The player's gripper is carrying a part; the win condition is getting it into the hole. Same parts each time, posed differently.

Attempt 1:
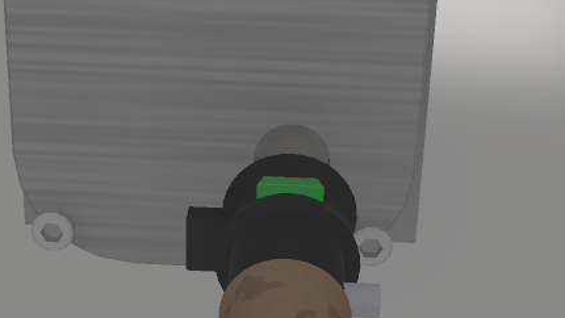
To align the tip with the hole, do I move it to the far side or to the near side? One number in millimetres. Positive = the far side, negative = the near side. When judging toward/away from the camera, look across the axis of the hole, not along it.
0.0
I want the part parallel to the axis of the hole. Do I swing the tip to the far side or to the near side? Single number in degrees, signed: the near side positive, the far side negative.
0
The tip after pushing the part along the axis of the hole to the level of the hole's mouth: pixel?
(291, 159)
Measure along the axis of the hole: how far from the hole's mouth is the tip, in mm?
3.4 mm

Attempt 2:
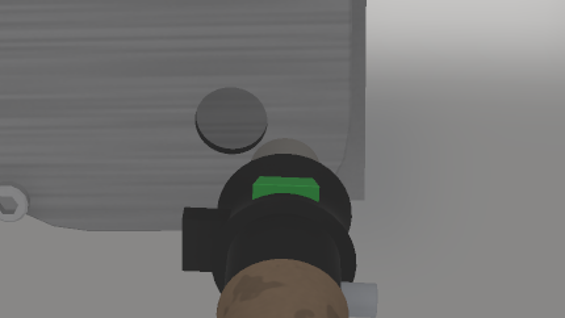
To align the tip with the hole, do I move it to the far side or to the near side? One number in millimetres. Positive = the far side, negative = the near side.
-1.7
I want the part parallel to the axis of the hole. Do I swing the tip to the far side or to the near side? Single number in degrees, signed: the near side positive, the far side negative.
0
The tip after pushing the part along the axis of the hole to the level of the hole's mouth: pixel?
(286, 138)
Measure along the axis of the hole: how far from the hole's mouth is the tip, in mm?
10.6 mm

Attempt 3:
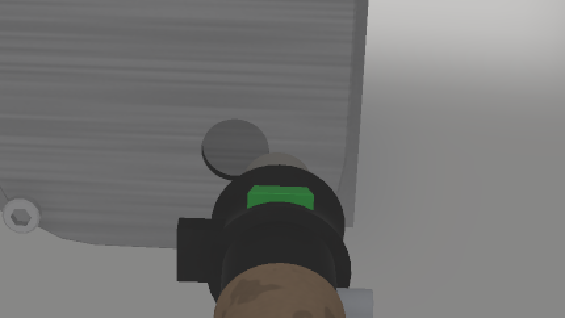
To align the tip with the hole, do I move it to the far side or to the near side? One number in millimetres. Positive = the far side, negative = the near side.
4.9
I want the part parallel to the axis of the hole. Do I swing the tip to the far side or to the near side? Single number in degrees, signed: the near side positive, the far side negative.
3
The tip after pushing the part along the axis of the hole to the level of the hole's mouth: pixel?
(280, 125)
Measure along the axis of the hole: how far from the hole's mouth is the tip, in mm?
20.4 mm

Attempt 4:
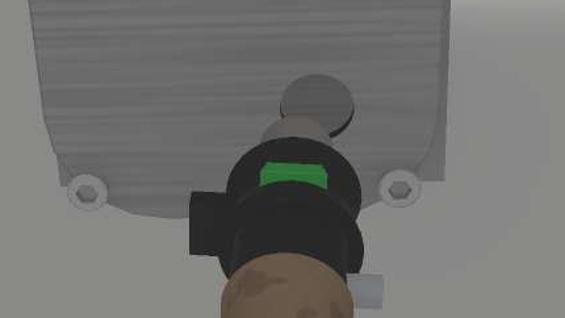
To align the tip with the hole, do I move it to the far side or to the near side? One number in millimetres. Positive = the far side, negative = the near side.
-1.3
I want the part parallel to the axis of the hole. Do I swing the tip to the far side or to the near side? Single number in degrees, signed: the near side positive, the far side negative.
-1
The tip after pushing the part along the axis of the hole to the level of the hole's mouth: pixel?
(297, 116)
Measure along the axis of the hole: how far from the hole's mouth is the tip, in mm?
9.4 mm

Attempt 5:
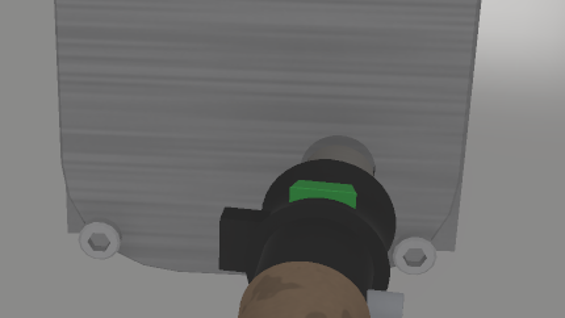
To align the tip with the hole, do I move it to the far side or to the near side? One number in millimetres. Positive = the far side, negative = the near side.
1.6
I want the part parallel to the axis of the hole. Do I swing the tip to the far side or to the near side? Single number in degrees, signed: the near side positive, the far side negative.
1
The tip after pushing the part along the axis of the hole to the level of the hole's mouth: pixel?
(337, 159)
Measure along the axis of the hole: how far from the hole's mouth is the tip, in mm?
5.7 mm

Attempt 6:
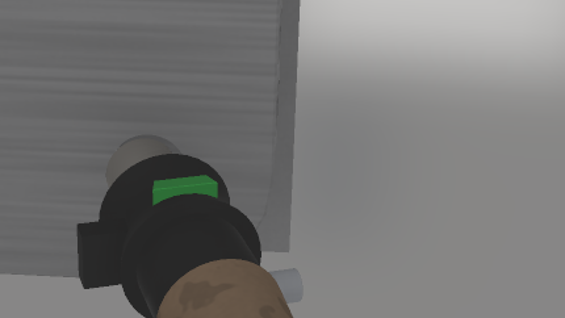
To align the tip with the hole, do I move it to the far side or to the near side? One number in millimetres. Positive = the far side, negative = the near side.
1.2
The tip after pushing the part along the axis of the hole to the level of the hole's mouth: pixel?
(143, 159)
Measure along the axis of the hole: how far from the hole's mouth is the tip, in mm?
3.4 mm

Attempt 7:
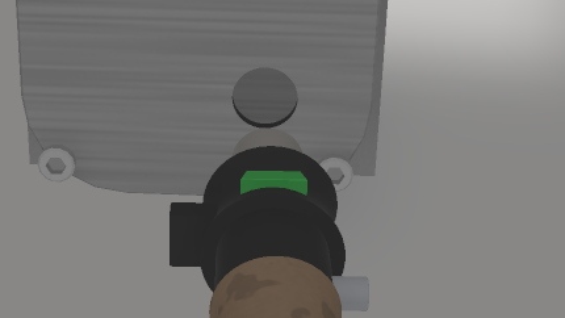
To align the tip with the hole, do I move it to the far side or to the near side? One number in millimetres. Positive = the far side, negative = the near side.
3.4
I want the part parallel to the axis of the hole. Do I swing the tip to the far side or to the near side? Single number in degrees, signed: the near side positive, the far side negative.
-1
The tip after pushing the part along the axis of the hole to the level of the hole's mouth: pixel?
(270, 78)
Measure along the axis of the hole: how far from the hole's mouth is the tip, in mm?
30.1 mm

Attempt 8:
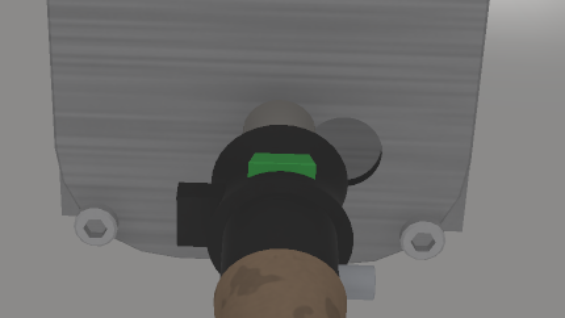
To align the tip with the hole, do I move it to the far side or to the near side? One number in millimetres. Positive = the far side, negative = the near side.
3.7
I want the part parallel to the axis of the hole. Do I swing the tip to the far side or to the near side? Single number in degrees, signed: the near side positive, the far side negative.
-4
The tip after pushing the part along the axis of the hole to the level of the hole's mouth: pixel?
(279, 128)
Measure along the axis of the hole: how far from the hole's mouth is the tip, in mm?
0.5 mm
